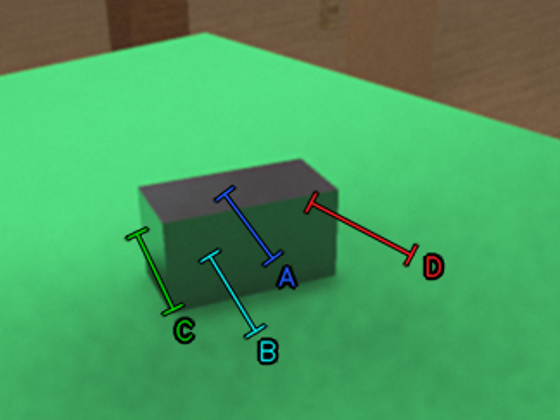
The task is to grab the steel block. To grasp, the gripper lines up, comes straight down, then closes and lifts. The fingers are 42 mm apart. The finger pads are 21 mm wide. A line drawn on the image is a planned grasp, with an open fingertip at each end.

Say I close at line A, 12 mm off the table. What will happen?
It's held firmly, and lifts cleanly.
